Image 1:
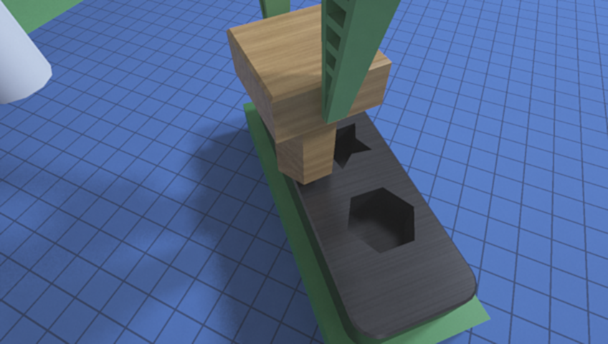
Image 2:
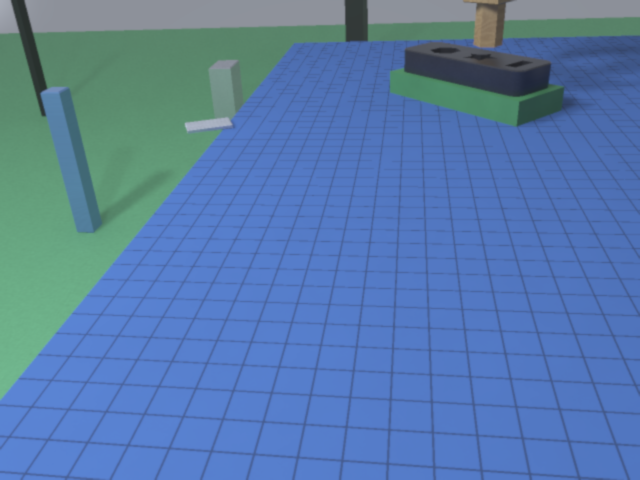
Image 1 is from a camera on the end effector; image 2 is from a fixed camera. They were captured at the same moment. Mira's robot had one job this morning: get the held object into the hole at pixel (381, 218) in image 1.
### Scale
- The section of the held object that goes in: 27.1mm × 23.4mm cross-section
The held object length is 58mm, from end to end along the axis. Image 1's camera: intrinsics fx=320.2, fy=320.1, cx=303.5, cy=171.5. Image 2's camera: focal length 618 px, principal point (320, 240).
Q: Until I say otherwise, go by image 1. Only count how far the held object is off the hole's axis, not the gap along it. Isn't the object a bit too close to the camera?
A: No
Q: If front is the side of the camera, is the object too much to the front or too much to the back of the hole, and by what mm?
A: Too much to the back, 19 mm.
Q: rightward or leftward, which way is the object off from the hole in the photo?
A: leftward
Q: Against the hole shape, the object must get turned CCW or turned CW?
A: CW
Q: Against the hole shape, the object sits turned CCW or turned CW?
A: CCW
